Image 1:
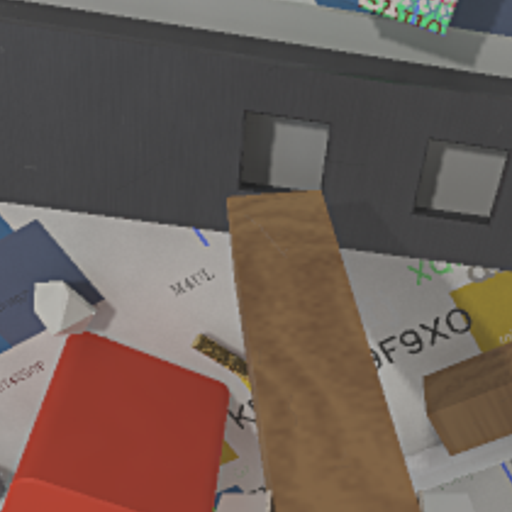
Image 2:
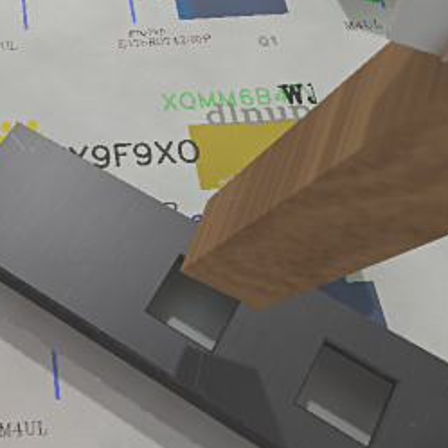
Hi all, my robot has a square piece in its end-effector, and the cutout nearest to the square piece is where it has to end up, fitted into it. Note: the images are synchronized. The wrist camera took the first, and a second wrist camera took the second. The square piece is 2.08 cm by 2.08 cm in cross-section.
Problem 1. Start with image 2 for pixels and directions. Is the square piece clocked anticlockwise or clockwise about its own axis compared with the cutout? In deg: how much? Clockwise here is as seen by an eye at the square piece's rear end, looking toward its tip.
Anticlockwise, 9 degrees
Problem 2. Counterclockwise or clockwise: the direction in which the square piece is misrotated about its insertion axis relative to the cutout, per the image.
counterclockwise
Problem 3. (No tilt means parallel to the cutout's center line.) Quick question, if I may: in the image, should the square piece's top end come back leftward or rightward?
It should come back 8° leftward.
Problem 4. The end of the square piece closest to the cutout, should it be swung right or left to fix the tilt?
It should be swung right.
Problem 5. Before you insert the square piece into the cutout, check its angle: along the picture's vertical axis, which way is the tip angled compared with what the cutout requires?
Up
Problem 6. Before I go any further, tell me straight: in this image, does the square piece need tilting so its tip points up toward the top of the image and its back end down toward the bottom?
No
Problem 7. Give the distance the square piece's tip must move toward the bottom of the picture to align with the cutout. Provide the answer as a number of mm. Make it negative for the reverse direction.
-0.1
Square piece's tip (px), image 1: (276, 235)
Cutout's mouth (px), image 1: (283, 159)
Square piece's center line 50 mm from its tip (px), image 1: (306, 373)
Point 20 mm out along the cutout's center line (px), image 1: (279, 194)
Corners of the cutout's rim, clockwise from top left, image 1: (246, 112), (329, 125), (318, 202), (239, 191)
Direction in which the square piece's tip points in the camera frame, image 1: [-0.17, -0.70, 0.70]
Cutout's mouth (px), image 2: (195, 301)
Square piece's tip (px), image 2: (233, 253)
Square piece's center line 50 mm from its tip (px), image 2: (353, 178)
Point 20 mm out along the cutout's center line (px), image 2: (212, 279)
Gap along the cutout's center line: 39.8 mm
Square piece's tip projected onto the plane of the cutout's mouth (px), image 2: (196, 301)
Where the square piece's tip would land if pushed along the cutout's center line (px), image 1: (284, 159)
